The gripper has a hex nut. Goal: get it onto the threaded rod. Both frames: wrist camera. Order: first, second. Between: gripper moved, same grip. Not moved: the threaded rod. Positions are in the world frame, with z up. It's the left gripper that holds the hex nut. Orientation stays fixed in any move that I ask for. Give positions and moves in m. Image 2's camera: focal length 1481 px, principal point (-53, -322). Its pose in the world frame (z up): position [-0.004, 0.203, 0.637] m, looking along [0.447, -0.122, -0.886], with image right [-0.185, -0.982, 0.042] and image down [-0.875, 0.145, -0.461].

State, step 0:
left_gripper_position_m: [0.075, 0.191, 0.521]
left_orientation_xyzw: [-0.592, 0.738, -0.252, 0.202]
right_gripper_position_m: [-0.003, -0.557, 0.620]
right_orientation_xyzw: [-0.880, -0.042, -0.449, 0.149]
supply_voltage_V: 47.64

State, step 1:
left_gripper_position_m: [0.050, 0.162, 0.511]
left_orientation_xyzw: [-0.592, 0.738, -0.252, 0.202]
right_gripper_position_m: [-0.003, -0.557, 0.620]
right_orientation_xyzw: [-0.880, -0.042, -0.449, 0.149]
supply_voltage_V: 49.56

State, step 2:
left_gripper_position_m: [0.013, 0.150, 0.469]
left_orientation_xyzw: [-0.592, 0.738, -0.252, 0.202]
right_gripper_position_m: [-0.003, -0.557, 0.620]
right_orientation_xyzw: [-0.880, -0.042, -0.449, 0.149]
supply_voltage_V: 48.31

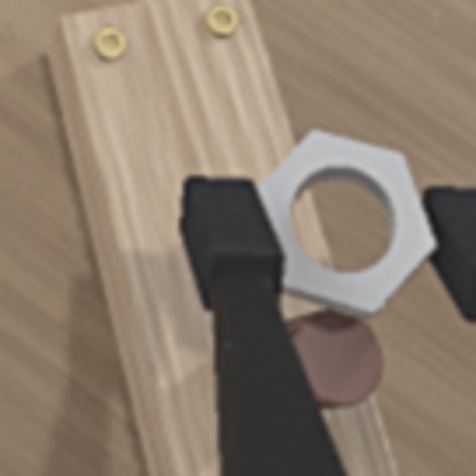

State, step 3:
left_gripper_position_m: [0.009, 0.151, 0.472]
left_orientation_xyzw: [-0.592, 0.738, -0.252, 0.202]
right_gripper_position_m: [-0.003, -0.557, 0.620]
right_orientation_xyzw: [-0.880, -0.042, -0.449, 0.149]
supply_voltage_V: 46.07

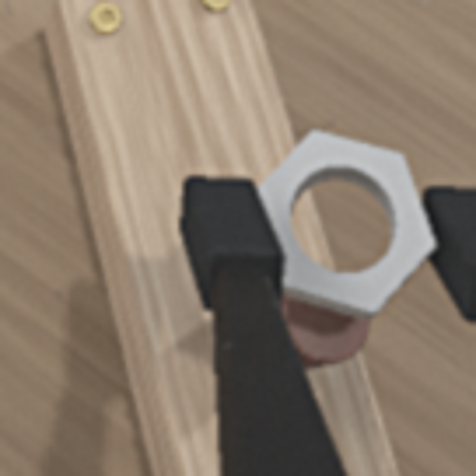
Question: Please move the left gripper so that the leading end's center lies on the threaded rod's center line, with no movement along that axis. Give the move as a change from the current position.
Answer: [-0.008, 0.002, 0.000]
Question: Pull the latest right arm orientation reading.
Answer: [-0.880, -0.042, -0.449, 0.149]
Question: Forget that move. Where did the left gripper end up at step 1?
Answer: [0.050, 0.162, 0.511]
